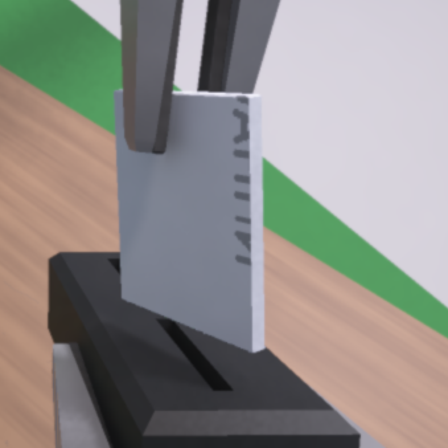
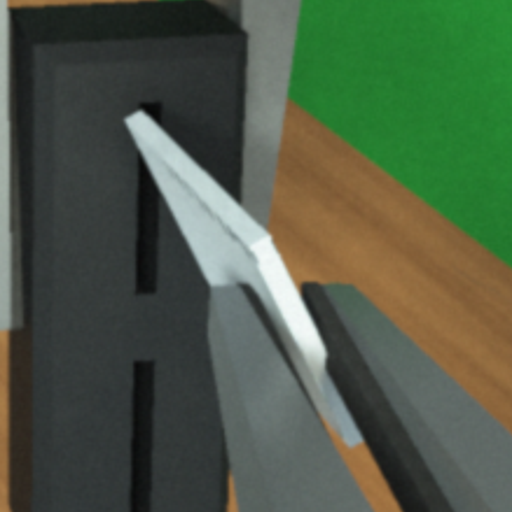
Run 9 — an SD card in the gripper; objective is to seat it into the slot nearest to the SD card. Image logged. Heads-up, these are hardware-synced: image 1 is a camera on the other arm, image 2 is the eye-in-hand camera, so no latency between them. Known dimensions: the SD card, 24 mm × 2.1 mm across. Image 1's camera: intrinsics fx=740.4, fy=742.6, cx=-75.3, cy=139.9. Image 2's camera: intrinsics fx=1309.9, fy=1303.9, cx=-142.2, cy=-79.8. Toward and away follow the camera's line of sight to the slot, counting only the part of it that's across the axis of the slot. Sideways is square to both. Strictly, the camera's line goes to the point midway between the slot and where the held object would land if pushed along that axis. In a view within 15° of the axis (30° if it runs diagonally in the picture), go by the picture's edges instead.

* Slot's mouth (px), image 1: (190, 350)
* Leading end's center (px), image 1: (186, 322)
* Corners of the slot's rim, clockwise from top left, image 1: (155, 318), (172, 318), (234, 390), (213, 390)
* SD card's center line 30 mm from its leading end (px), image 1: (180, 107)
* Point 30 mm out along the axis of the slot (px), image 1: (197, 142)
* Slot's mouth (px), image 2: (148, 199)
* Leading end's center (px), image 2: (175, 199)
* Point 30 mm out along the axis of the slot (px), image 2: (243, 332)
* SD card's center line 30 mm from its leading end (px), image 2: (301, 334)
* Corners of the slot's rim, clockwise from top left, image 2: (139, 102), (162, 101), (156, 293), (134, 295)
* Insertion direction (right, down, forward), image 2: [-0.09, -0.22, 0.97]
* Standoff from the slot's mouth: 5 mm
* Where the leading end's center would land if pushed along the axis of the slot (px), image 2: (161, 180)
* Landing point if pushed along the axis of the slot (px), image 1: (184, 357)
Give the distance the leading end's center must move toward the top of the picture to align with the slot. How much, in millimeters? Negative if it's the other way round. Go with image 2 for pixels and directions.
-2
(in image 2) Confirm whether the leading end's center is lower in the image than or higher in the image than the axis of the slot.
Higher
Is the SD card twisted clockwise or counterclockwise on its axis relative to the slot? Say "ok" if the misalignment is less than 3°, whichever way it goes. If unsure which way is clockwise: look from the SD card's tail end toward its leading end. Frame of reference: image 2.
Counterclockwise
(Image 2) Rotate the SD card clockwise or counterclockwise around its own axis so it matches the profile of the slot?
Clockwise
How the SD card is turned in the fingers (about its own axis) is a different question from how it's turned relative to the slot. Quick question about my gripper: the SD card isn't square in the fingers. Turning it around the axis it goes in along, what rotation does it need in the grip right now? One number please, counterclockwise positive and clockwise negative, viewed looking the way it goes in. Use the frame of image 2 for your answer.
-27°
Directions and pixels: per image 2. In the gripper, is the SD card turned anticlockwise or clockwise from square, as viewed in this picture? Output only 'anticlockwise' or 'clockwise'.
anticlockwise
